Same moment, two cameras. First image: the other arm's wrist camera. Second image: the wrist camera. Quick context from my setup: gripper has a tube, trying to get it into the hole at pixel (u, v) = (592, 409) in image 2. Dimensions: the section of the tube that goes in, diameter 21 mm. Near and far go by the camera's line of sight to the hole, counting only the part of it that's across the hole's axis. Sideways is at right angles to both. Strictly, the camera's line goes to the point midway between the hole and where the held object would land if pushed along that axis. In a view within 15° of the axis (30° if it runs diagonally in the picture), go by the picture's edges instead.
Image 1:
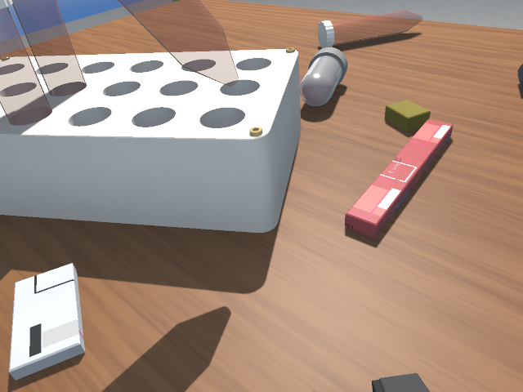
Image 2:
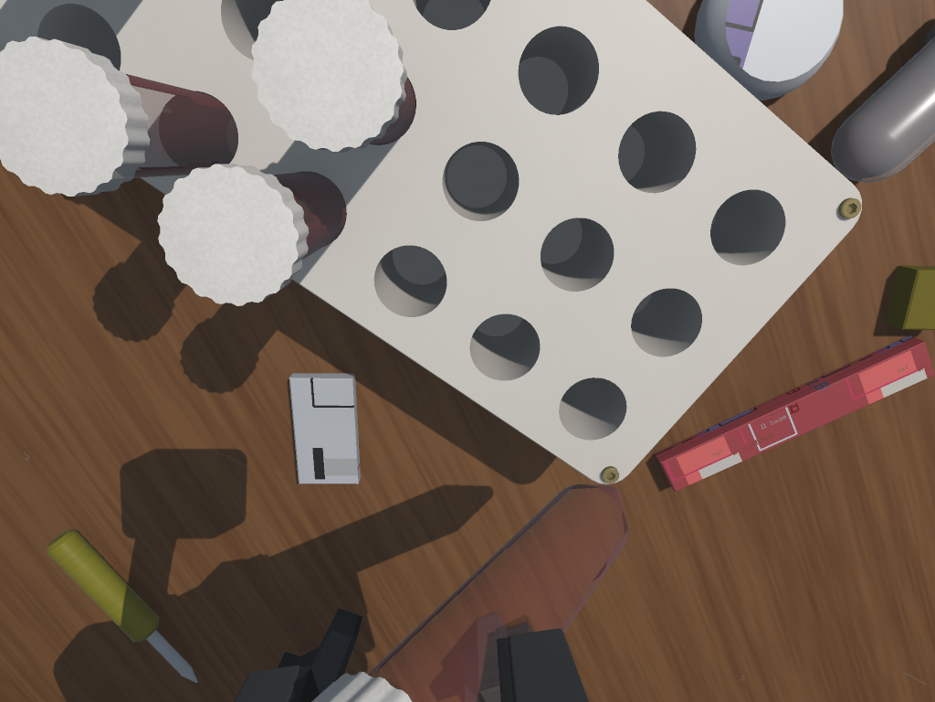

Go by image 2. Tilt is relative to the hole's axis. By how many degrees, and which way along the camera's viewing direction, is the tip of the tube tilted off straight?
21° away from the camera
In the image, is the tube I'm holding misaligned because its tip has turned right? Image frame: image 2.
Yes
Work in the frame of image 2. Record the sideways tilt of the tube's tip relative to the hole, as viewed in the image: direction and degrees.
Right, 26°
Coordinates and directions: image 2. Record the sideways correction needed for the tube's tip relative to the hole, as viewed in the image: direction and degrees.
Left, 26°
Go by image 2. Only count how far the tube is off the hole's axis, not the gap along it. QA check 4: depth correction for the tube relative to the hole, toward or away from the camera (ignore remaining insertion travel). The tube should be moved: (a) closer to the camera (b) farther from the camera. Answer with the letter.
a
